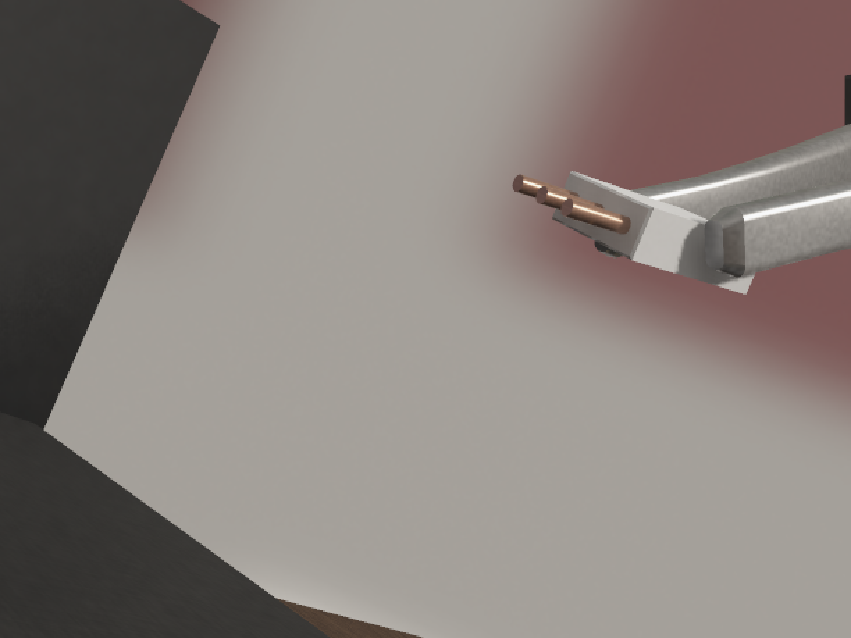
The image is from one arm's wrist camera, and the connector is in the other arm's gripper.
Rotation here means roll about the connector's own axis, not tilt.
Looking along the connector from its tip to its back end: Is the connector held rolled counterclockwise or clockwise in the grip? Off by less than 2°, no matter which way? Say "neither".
Clockwise
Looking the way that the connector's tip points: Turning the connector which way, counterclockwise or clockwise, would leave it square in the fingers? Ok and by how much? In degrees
Clockwise, 12°
